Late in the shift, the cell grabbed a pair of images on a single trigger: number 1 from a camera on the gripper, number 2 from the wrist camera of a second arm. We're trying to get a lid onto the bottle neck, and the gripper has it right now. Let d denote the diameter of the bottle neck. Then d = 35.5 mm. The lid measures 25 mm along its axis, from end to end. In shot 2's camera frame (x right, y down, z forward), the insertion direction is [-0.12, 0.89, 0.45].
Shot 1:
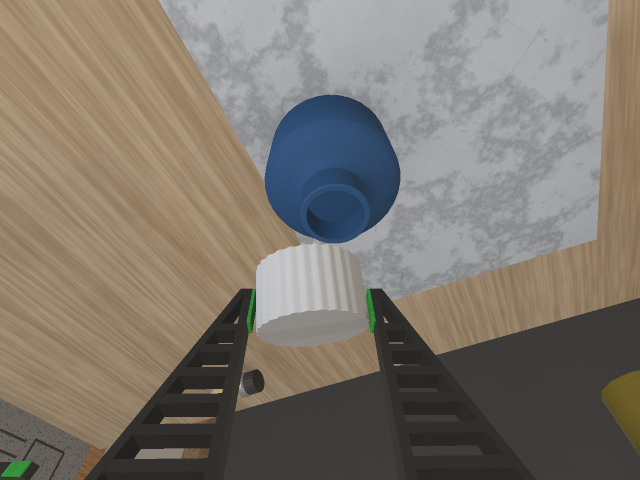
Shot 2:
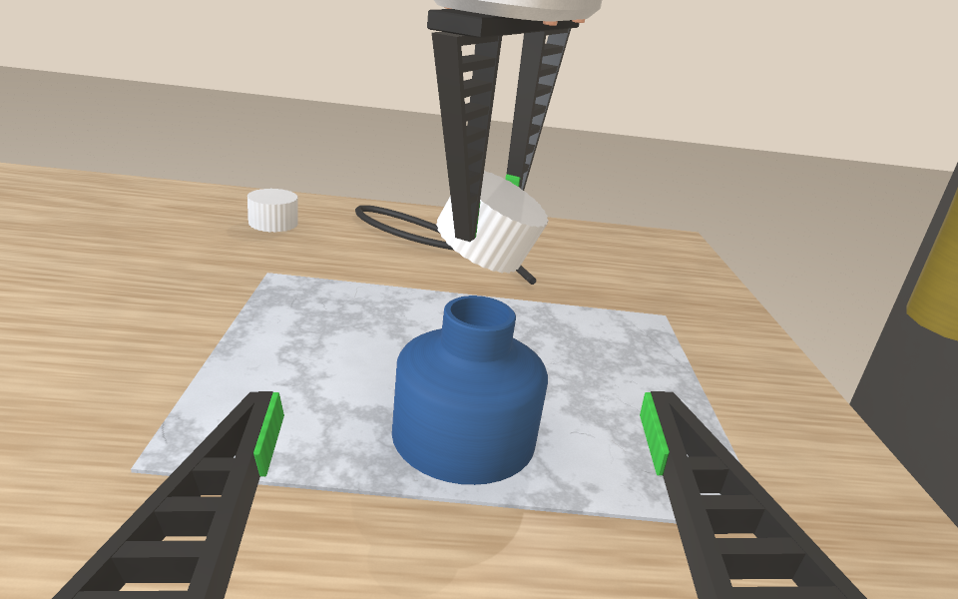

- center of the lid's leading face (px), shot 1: [308, 270]
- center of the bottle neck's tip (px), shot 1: [335, 216]
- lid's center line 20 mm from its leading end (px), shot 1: [312, 318]
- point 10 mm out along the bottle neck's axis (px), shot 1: [336, 227]
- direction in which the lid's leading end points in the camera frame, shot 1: [-0.10, -0.85, 0.52]
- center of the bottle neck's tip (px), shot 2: [480, 311]
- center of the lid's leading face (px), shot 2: [478, 242]
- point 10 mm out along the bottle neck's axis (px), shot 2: [482, 293]
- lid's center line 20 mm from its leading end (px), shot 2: [500, 206]
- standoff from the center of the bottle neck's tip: 0.0406 m
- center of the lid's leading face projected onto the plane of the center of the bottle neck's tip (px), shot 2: [468, 322]
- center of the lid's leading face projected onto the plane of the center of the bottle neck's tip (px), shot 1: [309, 216]

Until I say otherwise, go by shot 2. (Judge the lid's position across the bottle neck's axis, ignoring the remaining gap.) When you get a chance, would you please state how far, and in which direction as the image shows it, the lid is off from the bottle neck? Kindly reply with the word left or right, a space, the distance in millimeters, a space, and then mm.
left 4.8 mm

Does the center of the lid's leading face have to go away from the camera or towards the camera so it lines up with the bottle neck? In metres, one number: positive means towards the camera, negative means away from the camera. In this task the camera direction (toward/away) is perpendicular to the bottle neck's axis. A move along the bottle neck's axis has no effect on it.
-0.0123

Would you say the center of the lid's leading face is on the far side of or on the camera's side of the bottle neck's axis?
camera's side

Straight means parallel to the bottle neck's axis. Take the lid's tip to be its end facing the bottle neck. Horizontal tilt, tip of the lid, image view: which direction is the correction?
Right

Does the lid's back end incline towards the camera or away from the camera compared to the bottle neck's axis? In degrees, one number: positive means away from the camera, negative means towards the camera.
-3
